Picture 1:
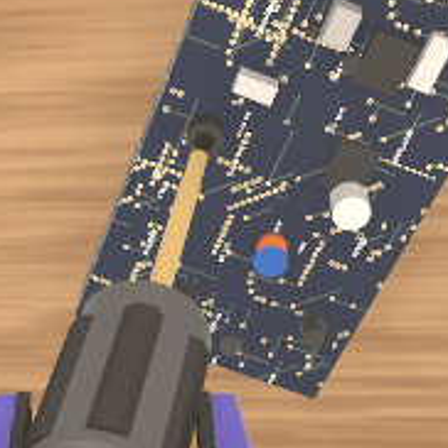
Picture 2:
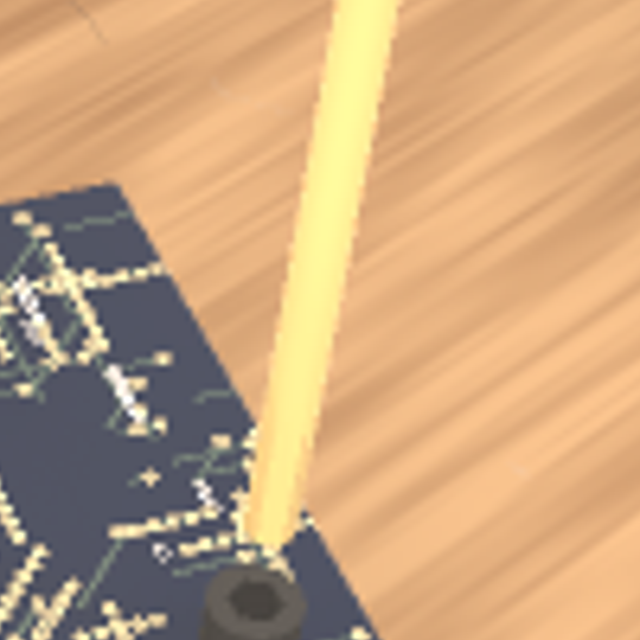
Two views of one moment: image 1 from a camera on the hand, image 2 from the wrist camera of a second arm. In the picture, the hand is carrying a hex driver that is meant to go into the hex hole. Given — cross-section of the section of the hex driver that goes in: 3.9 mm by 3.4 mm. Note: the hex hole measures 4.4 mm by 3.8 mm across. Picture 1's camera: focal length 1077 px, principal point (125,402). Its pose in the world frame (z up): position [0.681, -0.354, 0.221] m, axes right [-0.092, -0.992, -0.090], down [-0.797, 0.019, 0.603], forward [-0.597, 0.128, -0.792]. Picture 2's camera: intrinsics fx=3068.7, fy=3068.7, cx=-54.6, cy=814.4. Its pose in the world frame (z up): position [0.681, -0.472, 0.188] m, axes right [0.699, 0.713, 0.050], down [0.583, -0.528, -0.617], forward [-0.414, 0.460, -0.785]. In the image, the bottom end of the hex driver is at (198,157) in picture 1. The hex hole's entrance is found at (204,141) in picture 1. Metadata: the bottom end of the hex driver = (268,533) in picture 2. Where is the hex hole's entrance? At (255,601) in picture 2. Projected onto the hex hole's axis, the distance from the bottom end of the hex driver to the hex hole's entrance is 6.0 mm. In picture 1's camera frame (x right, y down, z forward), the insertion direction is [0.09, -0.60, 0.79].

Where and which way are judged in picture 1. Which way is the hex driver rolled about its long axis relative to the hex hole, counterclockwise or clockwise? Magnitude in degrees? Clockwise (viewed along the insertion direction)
Hard to tell from this view: somewhere between 12° clockwise and 20° counterclockwise. I'd look again from closer, or from another side.
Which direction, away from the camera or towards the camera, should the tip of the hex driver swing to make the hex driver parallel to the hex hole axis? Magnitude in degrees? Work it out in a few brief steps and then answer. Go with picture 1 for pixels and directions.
Tip at (198,157)
50 mm back along its center line: (151,314)
If it were straight, that would be at (186,291)
The difference has a component of 26.7 px away from the camera
At about 5.35 px/mm, that's 26.7 / 5.35 = 5.0 mm
Its tail end leans asin(5.0 / 50) = 6° that way, so its tip points towards the camera
Answer: away, 6°
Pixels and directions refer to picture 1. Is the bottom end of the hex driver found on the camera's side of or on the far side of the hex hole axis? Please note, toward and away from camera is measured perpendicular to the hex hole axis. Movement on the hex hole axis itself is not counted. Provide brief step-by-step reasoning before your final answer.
Picture 1: tip at (198,157), hex hole at (204,141)
Picture 2: tip at (268,533), hex hole at (255,601)
Let g be the gap along the axis, d the offset away from picture 1's camera, and s the offset to the right in picture 1
s ≈ -0.9 mm
In picture 1 it looks 3.2 mm out along the axis: 0.4 g + 0.92 d = 3.2
In picture 2 it looks 5.0 mm out along the axis: 0.68 g + 0.48 d - 0.55 s = 5.0
Solving: g = 6.0 mm, d = 0.9 mm
Answer: far side
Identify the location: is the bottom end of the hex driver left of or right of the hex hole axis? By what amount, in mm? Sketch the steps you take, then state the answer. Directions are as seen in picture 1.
Tip at (198,157), hex hole at (204,141)
Gap along the axis ≈ 6.0 mm
Pushed straight in, it lands at (199,145)
Its miss has a component of 4.6 px left
Scale that way ≈ 5.07 px/mm
Offset = 4.6 / 5.07 = 0.9 mm
Answer: left, 0.9 mm
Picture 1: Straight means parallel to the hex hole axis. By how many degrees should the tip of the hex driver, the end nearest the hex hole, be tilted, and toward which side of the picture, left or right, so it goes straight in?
6° to the left
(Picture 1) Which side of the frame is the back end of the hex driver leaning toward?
Left
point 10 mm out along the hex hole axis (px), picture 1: (202,162)
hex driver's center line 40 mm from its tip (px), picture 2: (360,39)
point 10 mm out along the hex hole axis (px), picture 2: (273,506)
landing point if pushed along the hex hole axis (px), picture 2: (257,588)
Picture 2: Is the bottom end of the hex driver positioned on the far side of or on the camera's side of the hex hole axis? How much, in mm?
far side, 1.2 mm
